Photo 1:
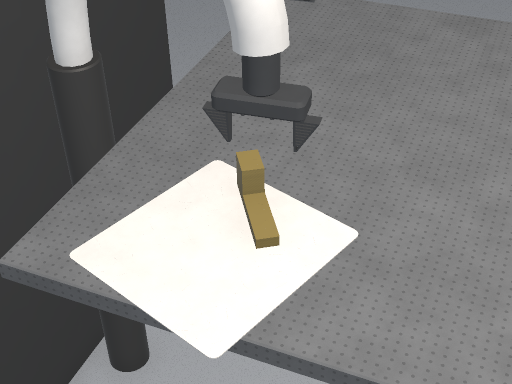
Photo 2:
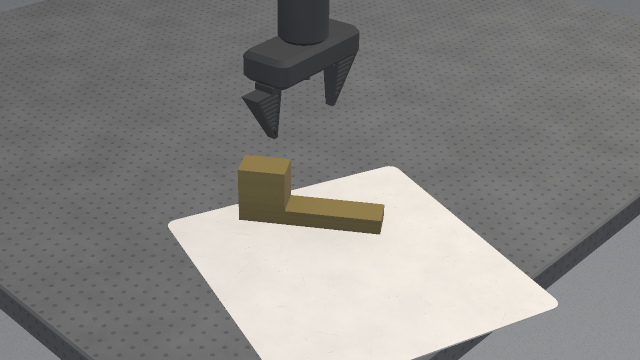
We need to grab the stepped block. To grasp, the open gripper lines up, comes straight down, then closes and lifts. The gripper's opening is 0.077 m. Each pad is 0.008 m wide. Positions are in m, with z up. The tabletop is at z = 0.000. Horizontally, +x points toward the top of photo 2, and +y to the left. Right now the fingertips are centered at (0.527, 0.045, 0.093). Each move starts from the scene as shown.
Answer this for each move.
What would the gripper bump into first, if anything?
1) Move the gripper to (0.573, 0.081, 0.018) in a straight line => The stepped block
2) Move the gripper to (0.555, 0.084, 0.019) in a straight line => The stepped block
